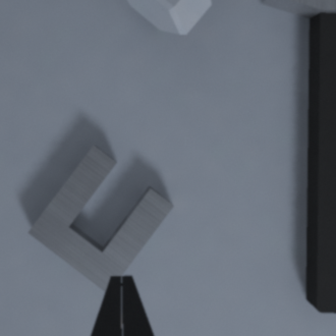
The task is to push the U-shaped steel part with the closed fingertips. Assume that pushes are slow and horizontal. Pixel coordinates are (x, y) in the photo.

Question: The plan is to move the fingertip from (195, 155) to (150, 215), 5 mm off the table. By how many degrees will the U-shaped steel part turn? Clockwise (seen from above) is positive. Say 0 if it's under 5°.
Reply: 12
